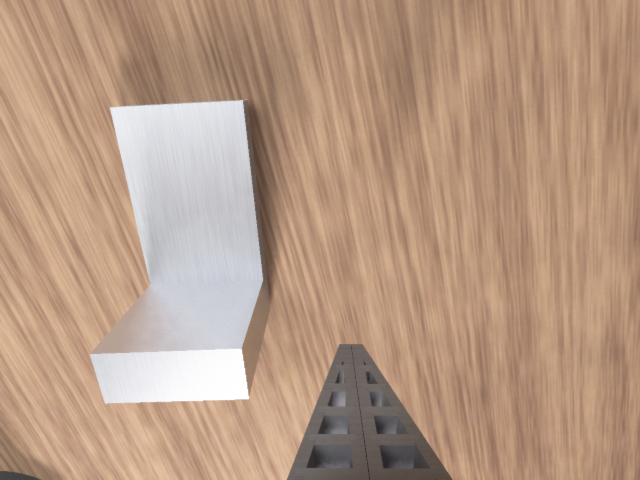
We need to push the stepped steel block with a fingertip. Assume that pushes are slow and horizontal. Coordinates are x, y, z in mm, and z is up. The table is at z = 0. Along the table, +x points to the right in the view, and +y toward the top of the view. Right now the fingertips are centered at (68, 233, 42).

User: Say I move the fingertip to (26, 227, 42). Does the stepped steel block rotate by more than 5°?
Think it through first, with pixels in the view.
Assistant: The push goes from (350, 350) to (242, 362).
In the view, it goes mostly left.
The center of mass is at (196, 276). Projected to the push's height, it's at (179, 302).
The push's line passes below the center of mass.
Pushing left, below the center of mass, turns it clockwise.
Answer: Yes
